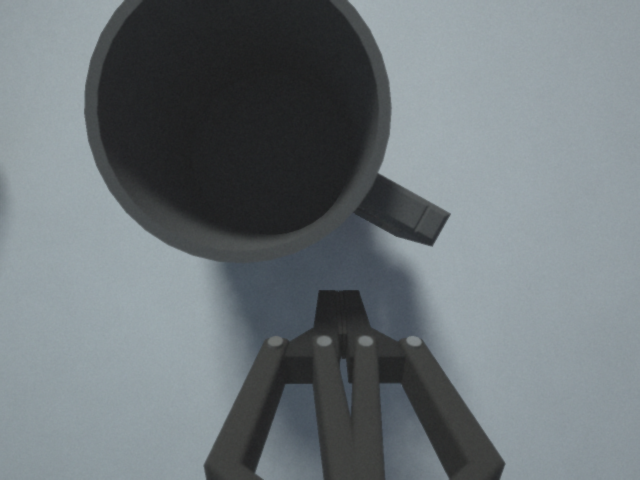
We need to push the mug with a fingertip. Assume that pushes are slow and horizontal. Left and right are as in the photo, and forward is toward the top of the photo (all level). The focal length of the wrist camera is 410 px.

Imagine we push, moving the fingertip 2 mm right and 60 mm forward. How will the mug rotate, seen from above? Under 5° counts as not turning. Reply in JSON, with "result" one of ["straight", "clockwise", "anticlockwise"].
{"result": "anticlockwise"}

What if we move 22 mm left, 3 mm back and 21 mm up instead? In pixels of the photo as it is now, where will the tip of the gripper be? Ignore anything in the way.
[278, 325]

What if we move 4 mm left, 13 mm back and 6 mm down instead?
[328, 330]

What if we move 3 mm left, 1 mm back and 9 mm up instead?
[330, 309]

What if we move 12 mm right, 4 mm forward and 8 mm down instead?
[366, 287]
